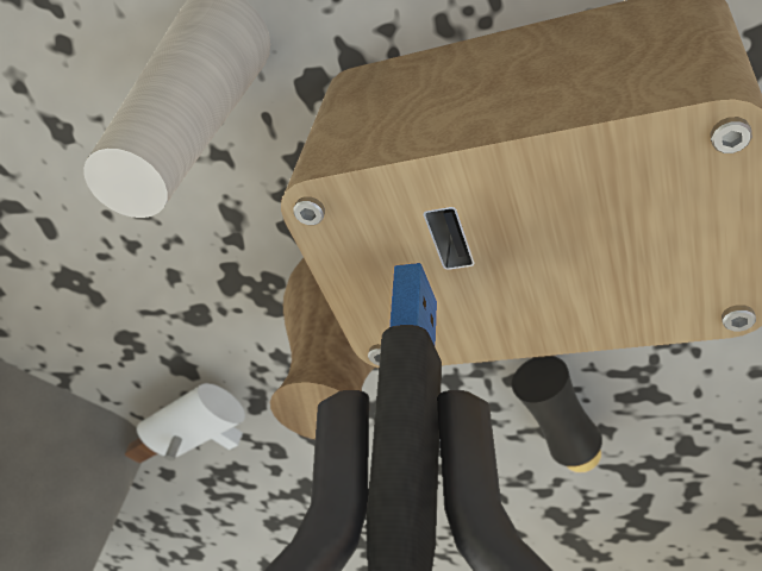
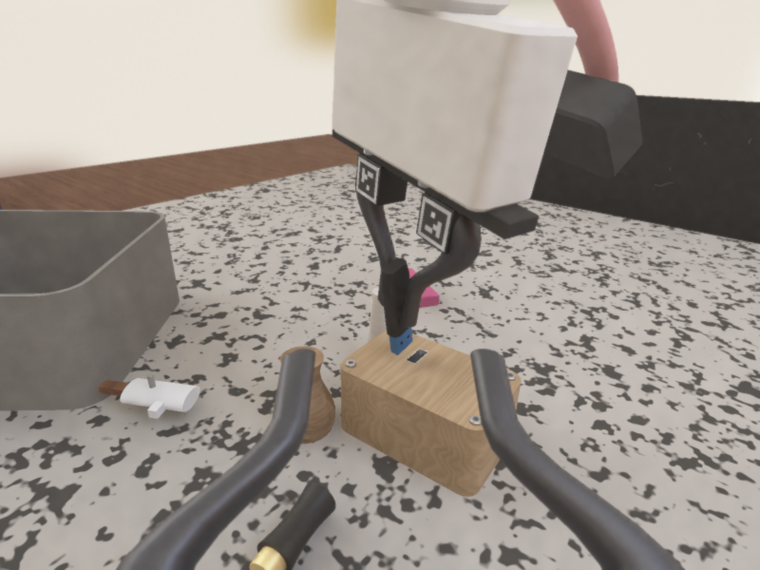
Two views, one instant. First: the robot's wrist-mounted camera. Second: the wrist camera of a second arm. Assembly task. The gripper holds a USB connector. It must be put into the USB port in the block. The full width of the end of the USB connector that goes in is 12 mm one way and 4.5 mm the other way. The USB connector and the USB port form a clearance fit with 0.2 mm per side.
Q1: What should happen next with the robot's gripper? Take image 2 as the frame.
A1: Swing the USB connector's back end 6° right and 12° away from the camera, pivoting on its tip. Twist it 5° counterclockwise, as seen from its back end. Shift the USB connector 8 mm right. Then push it straight in.
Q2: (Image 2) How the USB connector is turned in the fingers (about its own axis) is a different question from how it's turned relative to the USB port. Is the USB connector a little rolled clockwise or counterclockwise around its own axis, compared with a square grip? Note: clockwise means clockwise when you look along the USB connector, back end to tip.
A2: Counterclockwise
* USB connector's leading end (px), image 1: [416, 283]
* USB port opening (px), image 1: [449, 239]
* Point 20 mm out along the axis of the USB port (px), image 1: [436, 328]
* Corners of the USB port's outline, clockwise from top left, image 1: [424, 212], [453, 207], [473, 264], [445, 268]
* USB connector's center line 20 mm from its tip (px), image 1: [410, 393]
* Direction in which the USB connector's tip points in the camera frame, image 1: [0.07, -0.83, 0.55]
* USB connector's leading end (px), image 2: [401, 346]
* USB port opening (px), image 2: [417, 356]
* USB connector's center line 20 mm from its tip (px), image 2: [398, 315]
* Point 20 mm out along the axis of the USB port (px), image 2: [419, 320]
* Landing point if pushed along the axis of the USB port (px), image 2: [401, 355]
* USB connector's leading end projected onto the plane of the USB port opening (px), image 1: [420, 263]
